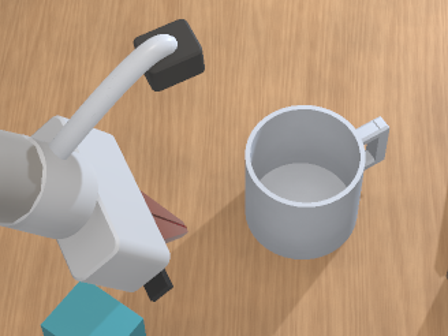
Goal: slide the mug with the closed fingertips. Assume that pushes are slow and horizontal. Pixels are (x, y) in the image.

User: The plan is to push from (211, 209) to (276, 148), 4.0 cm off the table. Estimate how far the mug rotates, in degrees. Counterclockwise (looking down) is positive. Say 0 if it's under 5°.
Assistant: -29
